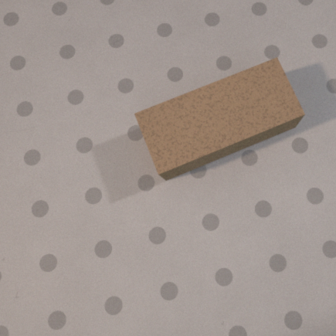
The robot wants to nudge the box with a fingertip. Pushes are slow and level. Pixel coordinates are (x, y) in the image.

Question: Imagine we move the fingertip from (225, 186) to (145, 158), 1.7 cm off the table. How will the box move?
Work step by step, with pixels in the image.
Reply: In the image, it goes mostly left.
The center of mass is at (219, 121).
The push's line passes below the center of mass.
Pushing left, below the center of mass, turns it clockwise.
Answer: It slides, and turns clockwise by about 20° (seen from above).
